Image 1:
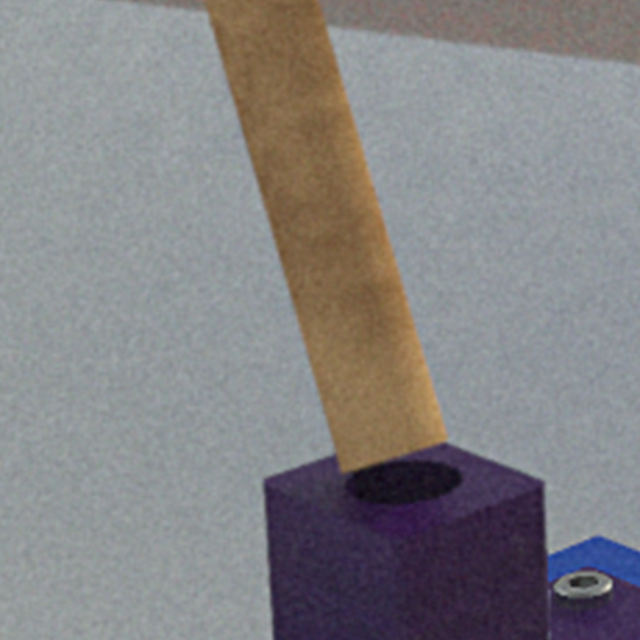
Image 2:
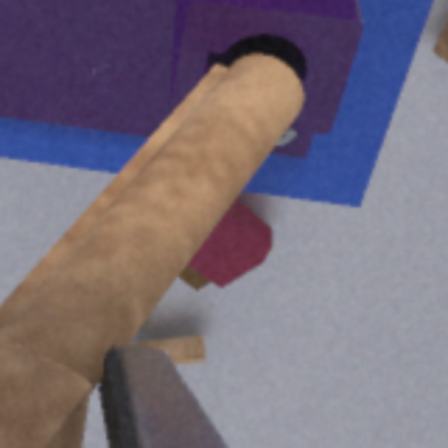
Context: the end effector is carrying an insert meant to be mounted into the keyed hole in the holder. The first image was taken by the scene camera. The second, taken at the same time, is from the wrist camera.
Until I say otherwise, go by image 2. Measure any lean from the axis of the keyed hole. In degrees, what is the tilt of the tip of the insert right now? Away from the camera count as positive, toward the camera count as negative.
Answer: +7°
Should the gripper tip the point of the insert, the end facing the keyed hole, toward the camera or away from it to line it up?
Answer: Toward the camera
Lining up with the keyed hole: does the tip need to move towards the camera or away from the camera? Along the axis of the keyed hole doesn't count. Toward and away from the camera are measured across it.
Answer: Towards
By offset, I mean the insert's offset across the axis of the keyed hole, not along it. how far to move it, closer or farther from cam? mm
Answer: closer, 0.9 mm
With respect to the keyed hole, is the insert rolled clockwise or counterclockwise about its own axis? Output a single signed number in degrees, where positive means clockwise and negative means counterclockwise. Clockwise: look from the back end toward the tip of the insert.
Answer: -1
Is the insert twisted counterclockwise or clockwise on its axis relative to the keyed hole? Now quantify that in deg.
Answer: Counterclockwise, 1 deg
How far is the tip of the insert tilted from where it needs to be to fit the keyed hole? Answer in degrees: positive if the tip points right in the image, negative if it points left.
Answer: +23°
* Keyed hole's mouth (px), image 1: [403, 481]
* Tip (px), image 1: [395, 456]
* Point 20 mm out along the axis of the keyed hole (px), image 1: [391, 220]
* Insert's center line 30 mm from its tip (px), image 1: [279, 62]
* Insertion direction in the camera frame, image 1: [-0.01, 0.97, 0.25]
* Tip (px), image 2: [264, 91]
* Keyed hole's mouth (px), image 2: [262, 70]
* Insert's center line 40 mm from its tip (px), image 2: [57, 347]
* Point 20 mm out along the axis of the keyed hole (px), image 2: [269, 206]
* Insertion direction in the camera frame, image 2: [0.16, -0.63, 0.76]
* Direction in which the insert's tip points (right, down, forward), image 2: [0.55, -0.50, 0.67]
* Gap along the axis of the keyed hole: 2.3 mm
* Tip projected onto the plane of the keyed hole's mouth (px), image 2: [263, 77]
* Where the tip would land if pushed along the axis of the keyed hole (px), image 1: [396, 485]
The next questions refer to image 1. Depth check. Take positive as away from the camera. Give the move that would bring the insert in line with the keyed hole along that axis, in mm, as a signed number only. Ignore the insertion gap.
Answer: +0.7
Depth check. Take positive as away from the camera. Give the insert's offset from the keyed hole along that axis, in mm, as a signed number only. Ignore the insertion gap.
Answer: -0.7
